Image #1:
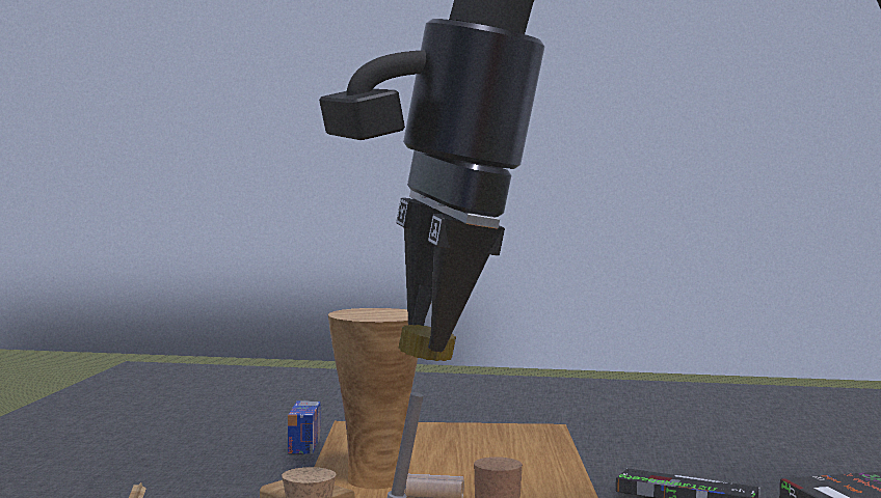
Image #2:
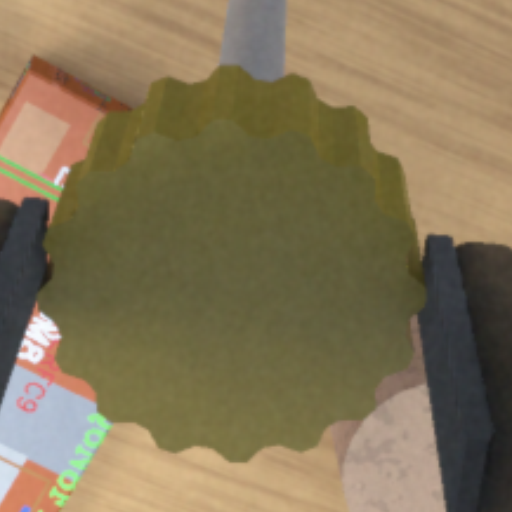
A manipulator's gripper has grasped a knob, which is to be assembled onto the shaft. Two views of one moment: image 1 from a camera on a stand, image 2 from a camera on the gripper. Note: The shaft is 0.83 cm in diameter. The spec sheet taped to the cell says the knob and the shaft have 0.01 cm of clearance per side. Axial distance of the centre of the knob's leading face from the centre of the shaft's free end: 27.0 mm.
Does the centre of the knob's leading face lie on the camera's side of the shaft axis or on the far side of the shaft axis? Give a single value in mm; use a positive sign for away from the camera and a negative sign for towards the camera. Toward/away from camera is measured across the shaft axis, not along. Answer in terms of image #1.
0.0
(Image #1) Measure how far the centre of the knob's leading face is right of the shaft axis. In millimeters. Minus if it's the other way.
0.0
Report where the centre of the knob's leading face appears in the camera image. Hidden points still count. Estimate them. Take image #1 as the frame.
(425, 353)
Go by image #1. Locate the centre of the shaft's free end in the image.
(417, 394)
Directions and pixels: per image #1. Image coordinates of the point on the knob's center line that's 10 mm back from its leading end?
(428, 337)
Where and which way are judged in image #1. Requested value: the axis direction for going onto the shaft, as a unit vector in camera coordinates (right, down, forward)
[-0.19, 0.97, 0.13]
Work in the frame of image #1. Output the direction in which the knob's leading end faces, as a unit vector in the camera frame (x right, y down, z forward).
[-0.19, 0.97, 0.13]
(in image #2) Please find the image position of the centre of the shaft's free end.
(246, 123)
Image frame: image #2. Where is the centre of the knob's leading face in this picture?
(236, 230)
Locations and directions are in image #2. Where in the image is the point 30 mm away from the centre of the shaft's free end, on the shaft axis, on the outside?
(235, 244)
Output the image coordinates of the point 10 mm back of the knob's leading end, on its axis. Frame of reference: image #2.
(232, 280)
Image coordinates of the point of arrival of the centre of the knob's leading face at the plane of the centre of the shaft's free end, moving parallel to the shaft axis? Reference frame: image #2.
(246, 123)
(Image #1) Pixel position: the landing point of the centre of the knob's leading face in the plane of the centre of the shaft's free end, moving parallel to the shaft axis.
(417, 394)
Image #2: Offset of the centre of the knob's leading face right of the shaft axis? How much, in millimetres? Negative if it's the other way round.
0.0
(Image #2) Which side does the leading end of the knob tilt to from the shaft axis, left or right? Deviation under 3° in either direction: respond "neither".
neither
